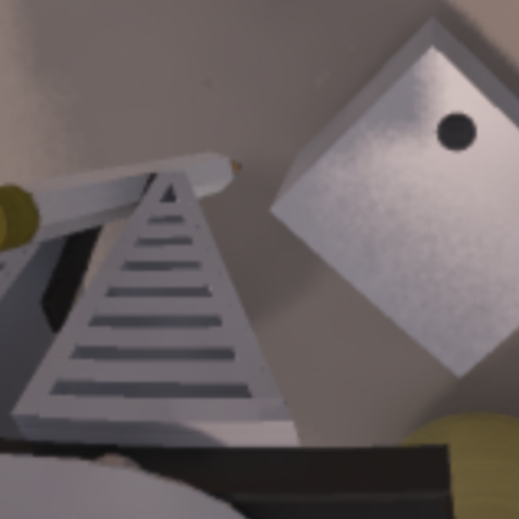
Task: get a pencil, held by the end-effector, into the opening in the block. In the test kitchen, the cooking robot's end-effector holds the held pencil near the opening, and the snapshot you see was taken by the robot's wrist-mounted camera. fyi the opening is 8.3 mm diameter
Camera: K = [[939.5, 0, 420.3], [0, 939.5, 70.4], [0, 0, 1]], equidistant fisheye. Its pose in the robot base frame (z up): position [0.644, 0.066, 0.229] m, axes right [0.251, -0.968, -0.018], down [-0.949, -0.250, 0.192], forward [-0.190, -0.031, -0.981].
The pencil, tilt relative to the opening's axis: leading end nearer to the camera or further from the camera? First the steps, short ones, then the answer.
Leading end at [239, 166]
50 mm back along its center line: [125, 191]
If it were straight, that would be at [171, 264]
The difference has a component of 48.5 px nearer to the camera
At about 6.16 px/mm, that's 48.5 / 6.16 = 7.9 mm
Its back end leans asin(7.9 / 50) = 9° that way, so its leading end points further from the camera
Answer: Further
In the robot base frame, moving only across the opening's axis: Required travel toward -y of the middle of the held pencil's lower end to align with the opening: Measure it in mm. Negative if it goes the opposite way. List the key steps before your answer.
Move to the right ≈ 39.1 mm, along [-0.07, -1.00, 0.00]
Move further from the camera ≈ -17.7 mm, along [-1.00, 0.07, 0.00]
y: 39.1 × -1.0 + -17.7 × 0.07 = -40.3 mm
Answer: +40.3
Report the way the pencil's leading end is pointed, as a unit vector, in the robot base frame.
[-0.17, -0.18, -0.97]
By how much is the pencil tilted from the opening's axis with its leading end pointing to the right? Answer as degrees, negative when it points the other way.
+11
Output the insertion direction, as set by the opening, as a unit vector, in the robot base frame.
[0.00, 0.00, -1.00]
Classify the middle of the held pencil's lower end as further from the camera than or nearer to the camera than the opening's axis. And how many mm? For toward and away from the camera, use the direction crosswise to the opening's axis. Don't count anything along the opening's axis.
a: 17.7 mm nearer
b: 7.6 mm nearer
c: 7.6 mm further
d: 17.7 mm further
d
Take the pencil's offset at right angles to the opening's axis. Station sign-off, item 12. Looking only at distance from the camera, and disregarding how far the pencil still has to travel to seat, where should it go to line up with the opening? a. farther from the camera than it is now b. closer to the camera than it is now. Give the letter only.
b
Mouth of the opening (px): [456, 132]
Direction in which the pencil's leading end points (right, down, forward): [0.15, 0.02, 0.99]
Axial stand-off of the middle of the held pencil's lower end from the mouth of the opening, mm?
Can't tell exactly when looking along the axis: probably 2 to 22 mm. A side view would settle it.
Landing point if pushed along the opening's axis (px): [250, 149]
